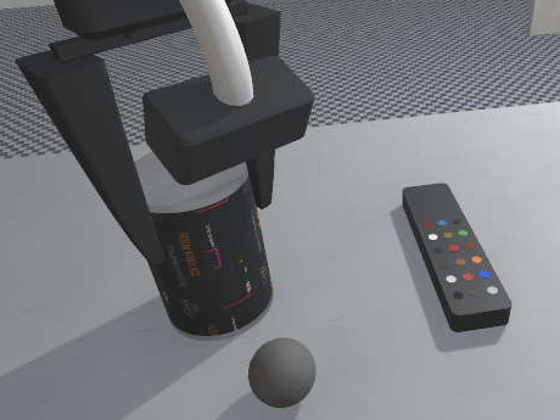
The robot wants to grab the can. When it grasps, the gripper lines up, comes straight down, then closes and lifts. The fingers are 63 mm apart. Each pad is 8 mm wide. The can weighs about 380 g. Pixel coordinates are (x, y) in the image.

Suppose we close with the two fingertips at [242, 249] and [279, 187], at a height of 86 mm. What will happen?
The fingers miss it, and close on air.
